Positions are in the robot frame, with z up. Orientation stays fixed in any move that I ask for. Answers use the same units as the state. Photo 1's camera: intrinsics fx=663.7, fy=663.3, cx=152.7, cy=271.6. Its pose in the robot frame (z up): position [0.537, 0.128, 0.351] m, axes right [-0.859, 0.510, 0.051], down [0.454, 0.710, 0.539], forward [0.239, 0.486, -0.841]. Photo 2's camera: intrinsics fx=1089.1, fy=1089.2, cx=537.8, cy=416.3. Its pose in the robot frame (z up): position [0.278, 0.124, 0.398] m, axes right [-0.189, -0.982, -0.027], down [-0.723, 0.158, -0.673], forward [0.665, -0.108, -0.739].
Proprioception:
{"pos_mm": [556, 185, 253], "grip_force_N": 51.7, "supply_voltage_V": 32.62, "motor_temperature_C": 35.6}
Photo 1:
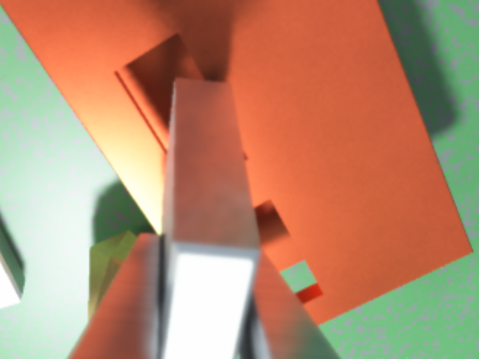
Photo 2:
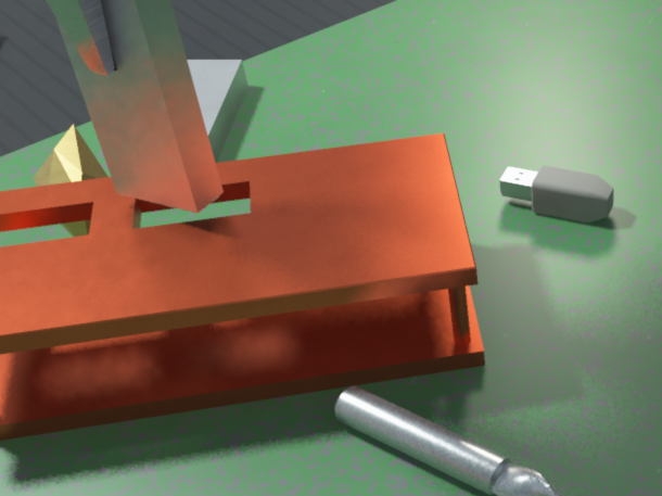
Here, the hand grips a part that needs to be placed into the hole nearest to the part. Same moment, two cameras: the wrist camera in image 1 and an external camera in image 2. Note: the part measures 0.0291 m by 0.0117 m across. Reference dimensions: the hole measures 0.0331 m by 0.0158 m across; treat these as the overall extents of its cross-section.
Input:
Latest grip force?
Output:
51.7 N

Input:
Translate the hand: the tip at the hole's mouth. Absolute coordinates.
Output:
[556, 180, 250]

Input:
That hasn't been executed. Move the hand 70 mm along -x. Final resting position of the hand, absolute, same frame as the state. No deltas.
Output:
[486, 185, 253]
